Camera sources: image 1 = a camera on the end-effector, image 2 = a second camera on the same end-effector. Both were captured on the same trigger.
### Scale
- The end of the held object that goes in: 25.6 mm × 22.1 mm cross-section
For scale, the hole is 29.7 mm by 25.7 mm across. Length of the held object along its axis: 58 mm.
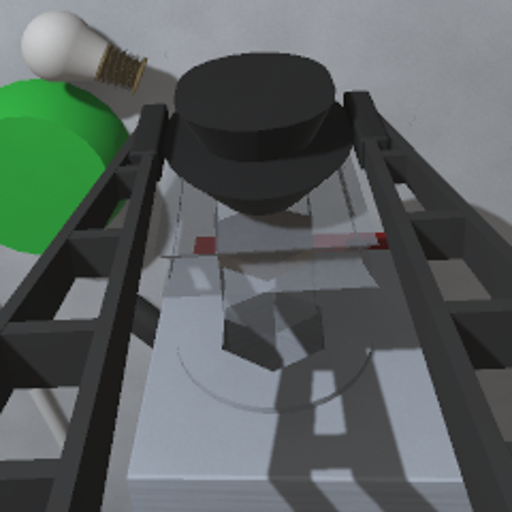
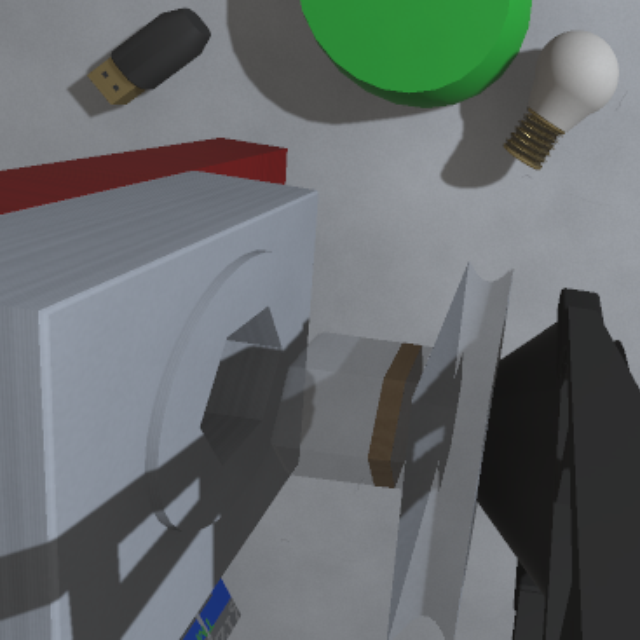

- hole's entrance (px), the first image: (272, 327)
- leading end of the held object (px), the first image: (269, 300)
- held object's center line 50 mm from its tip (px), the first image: (255, 120)
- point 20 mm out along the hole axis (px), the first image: (268, 264)
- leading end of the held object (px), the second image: (301, 400)
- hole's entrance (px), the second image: (246, 382)
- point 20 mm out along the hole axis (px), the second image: (351, 397)
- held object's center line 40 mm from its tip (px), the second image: (515, 429)
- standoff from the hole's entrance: 12.0 mm
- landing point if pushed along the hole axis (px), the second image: (235, 391)
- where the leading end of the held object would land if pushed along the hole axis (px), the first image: (271, 338)
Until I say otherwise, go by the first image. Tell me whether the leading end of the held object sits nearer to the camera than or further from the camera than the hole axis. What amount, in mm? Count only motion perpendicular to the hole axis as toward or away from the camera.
nearer, 3.7 mm
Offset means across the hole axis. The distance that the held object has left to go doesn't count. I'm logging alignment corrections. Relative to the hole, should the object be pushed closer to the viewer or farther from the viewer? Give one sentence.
It should be pushed farther from the viewer.
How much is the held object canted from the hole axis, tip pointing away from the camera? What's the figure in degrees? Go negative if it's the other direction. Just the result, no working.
-1
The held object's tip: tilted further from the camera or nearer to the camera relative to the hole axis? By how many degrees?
nearer, 1°
